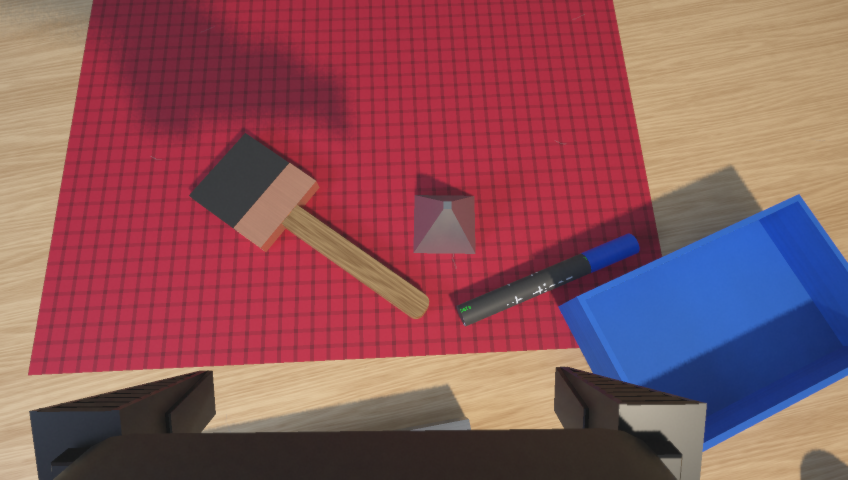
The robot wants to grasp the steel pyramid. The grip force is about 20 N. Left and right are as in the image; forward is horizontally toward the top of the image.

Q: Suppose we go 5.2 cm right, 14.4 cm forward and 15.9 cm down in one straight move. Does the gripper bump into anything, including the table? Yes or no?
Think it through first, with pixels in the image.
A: Path of the gripper's tip: (385, 390) to (478, 171)
Height above the table: 20.2 cm to 4.3 cm
Nothing is in the way.
Answer: No
